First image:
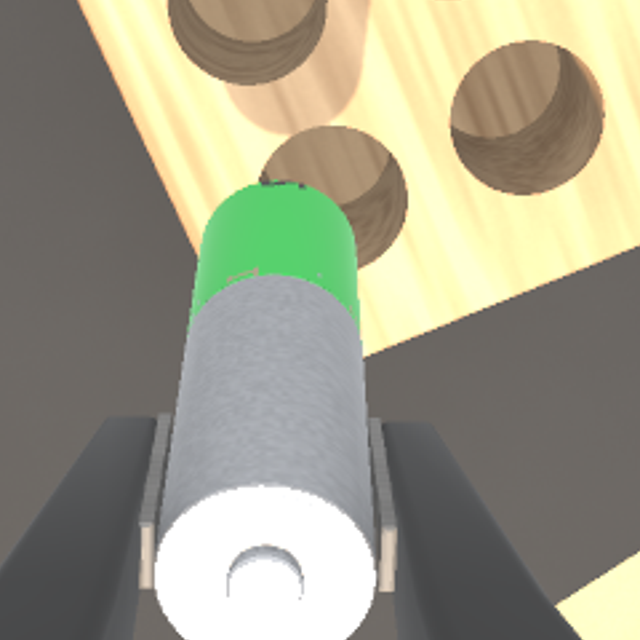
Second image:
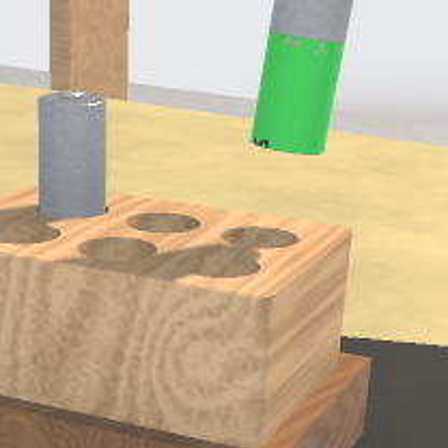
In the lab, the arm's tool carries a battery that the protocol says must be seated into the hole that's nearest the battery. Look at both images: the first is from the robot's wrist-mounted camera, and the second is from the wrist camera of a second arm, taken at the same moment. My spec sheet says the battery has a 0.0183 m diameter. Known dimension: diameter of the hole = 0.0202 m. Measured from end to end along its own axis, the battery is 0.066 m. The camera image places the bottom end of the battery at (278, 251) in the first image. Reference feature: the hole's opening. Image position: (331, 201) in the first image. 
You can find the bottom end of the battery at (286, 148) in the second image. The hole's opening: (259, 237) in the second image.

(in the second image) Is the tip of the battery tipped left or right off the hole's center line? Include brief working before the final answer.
Tip at (286, 148)
30 mm back along its center line: (310, 18)
If it were straight, that would be at (297, 17)
The difference has a component of 13.4 px right
At about 4.28 px/mm, that's 13.4 / 4.28 = 3.1 mm
Its tail end leans asin(3.1 / 30) = 6° that way, so its tip points left
Answer: left

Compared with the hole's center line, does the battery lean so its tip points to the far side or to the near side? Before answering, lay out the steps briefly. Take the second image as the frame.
If it were straight, the battery would be seen about 78° from end-on
It's seen about 83° from end-on
Its tail end leans 83 - 78 = 5° to the far side, so its tip points to the near side
Answer: near side

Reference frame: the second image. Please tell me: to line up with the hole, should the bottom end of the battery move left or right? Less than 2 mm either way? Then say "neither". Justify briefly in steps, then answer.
Tip at (286, 148), hole at (259, 237)
Gap along the axis ≈ 23.8 mm
Pushed straight in, it lands at (279, 243)
Its miss has a component of 20.0 px right
Scale that way ≈ 3.92 px/mm
Offset = 20.0 / 3.92 = 5.1 mm
Answer: left

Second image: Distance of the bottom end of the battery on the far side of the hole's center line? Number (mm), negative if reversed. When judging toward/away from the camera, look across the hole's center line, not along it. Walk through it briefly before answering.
The second image: tip at (286, 148), hole at (259, 237)
The first image: tip at (278, 251), hole at (331, 201)
Let g be the gap along the axis, d the offset away from the second image's camera, and s the offset to the right in the second image
s ≈ 5.1 mm
In the second image it looks 21.6 mm out along the axis: 0.96 g + 0.27 d = 21.6
In the first image it looks 5.1 mm out along the axis: 0.25 g + 0.79 d + 0.56 s = 5.1
Solving: g = 23.8 mm, d = -4.7 mm
Answer: -4.7

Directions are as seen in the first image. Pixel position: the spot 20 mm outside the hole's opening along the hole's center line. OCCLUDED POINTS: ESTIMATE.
(336, 243)

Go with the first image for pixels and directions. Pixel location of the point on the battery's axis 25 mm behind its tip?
(274, 351)

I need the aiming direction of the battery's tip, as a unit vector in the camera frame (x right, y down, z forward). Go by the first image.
[0.00, -0.48, 0.88]

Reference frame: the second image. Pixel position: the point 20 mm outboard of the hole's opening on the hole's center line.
(265, 158)

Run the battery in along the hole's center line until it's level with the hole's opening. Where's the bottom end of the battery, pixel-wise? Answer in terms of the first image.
(278, 200)

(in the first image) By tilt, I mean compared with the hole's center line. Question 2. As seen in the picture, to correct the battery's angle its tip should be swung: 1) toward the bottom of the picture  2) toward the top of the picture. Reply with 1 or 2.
1

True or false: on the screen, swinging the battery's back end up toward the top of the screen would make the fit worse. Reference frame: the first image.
False
